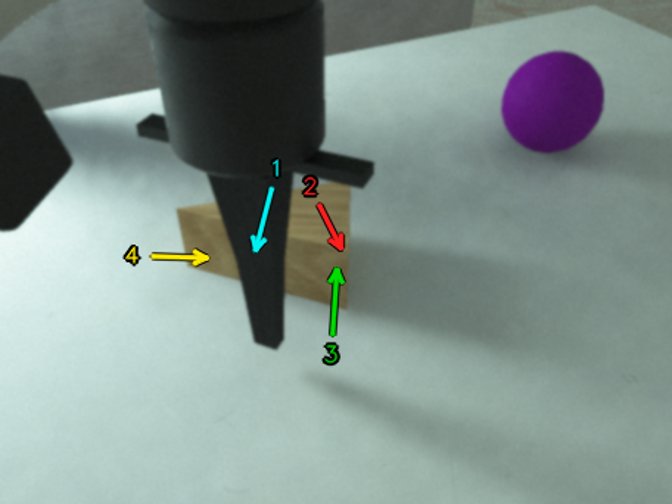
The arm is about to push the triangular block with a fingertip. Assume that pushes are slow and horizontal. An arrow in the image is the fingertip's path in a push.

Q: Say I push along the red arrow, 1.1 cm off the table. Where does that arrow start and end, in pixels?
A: From (319, 205) to (341, 248)

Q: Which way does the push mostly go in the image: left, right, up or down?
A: down

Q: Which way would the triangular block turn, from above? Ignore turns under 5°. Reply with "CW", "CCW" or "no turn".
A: CW
